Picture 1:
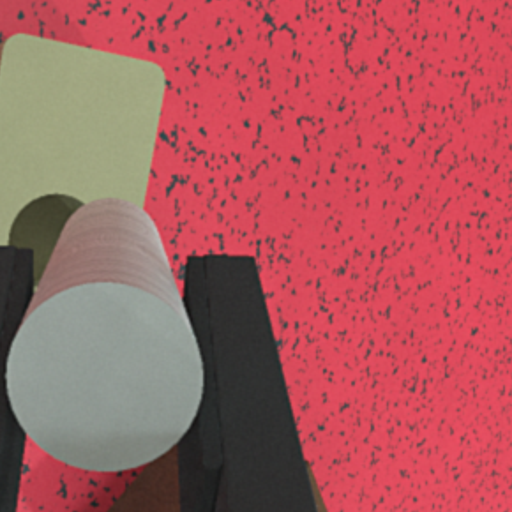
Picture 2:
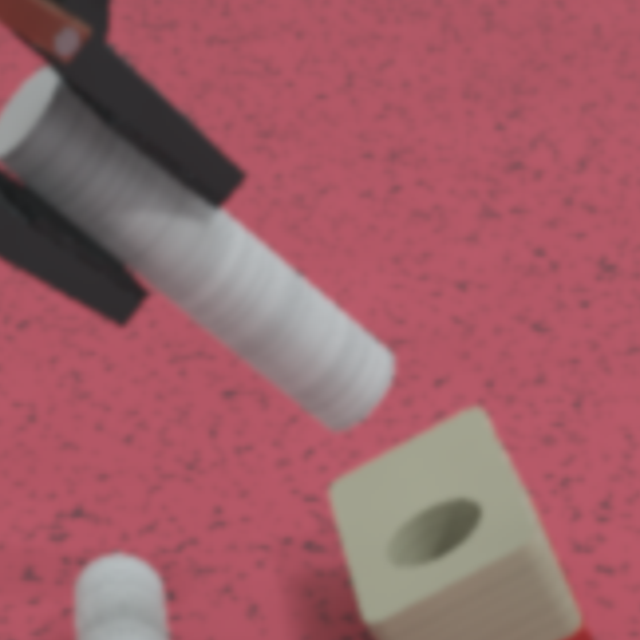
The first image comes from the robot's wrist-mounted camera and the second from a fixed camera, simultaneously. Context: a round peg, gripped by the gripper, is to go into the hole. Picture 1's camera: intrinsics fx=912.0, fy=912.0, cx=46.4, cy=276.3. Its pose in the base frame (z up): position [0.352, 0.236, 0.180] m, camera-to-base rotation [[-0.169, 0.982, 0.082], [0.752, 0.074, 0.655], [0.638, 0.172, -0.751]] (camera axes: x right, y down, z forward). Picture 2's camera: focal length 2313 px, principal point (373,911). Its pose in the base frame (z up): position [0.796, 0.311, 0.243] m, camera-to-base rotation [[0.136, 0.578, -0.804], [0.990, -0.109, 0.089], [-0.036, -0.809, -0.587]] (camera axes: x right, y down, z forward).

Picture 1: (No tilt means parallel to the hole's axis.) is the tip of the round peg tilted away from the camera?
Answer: yes

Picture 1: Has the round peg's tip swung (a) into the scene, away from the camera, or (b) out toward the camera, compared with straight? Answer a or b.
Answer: a

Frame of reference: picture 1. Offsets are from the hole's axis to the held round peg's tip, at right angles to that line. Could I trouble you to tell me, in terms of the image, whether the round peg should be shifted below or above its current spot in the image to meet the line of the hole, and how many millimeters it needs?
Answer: Below, 2.2 mm

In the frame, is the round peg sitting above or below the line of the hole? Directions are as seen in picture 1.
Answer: Above

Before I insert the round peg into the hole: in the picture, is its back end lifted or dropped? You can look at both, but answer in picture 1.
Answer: Dropped

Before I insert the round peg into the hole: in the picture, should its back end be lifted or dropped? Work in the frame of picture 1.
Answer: Lifted
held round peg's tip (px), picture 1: (109,248)
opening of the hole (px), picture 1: (55,242)
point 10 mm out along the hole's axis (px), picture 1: (67,246)
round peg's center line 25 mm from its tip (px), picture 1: (108,270)
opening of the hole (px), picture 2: (433,532)
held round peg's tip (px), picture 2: (358,390)
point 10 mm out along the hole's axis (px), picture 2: (412,495)
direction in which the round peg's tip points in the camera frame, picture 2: [0.69, 0.45, 0.57]
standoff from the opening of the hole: 0.0350 m
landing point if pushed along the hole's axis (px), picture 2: (435,526)
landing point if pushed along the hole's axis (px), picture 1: (60,233)
